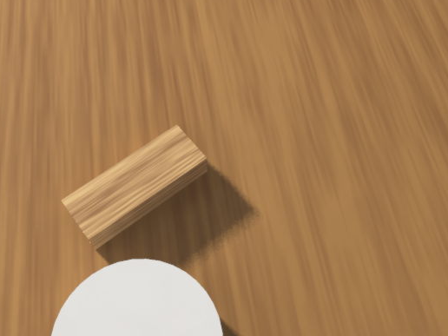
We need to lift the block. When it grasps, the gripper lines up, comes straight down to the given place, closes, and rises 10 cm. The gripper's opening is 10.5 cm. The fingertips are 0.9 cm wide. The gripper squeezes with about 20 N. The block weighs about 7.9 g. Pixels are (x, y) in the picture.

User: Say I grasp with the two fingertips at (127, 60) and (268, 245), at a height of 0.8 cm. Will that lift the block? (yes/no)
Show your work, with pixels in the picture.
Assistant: Way in: clear.
The fingers overlap it by 0.3 cm from their tips.
Width at the pads: 1.9 cm
Once gripped, the pads press on it head-on.
Weight: about 7.9 g
Center of mass: (137, 185), 2.6 cm horizontally from the middle of where it's gripped
The pads can hold that.
Answer: yes
